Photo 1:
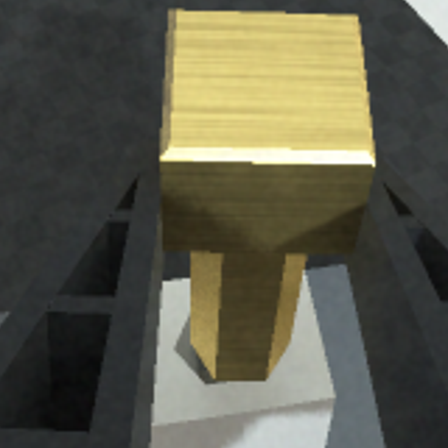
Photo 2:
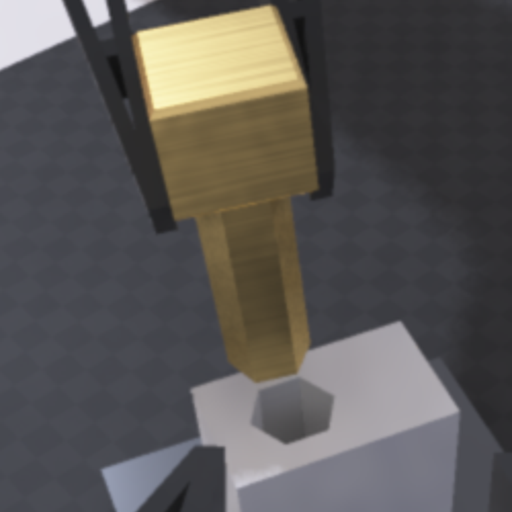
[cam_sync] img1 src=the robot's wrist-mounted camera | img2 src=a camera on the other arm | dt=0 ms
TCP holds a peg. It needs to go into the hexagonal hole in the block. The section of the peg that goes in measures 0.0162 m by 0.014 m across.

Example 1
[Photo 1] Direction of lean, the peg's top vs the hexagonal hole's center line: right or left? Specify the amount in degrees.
3° right

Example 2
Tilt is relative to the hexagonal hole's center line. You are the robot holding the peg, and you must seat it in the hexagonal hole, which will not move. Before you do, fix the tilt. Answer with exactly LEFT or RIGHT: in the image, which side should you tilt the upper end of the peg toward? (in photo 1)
LEFT

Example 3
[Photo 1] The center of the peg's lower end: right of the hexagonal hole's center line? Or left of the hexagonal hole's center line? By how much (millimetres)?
2.6 mm right

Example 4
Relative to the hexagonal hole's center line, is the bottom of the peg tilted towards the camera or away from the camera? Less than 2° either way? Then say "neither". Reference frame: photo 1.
neither

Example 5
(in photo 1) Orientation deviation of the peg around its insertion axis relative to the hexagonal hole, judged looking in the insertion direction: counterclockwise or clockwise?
clockwise

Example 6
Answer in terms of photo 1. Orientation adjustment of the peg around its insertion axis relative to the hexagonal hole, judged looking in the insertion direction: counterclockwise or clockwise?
counterclockwise

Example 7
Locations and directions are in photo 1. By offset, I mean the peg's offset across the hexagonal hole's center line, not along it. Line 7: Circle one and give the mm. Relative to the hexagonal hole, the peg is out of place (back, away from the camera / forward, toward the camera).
Forward, toward the camera, 5.9 mm

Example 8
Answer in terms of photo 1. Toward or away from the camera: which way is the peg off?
Toward the camera

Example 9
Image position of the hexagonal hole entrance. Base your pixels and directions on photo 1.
[224, 341]

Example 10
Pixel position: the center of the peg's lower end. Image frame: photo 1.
[240, 342]

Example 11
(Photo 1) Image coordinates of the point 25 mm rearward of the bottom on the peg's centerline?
[248, 260]

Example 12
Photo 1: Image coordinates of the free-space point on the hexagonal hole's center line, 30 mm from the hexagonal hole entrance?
[222, 250]

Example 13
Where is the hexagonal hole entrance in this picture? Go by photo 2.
[292, 410]

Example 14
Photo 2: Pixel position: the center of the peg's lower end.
[269, 352]

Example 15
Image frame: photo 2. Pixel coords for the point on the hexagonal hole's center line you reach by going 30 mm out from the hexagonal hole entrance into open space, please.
[281, 297]

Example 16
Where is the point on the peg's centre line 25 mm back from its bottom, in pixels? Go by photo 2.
[251, 254]

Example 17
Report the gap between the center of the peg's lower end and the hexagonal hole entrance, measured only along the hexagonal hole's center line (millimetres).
11.0

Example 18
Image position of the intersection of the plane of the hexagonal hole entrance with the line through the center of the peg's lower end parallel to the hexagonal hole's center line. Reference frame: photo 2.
[274, 391]

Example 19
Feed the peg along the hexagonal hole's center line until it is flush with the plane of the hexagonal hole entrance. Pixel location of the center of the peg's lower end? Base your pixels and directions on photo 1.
[240, 371]
